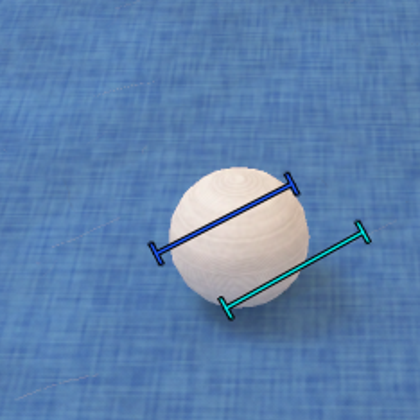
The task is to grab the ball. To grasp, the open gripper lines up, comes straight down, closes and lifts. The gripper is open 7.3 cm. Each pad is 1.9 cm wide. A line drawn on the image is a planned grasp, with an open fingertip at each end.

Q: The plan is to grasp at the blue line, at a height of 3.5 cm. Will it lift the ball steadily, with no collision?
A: Yes.
